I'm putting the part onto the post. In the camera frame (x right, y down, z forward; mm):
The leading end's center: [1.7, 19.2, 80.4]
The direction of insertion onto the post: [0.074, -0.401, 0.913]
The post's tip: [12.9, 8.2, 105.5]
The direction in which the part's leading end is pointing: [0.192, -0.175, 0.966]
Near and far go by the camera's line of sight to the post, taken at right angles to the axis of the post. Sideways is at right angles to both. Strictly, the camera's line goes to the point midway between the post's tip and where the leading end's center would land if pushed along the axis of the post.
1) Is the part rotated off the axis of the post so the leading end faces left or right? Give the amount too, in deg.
6.6° right

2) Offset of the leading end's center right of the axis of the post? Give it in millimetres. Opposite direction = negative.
-9.2

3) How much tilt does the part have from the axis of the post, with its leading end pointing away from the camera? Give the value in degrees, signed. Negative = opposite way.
13.5
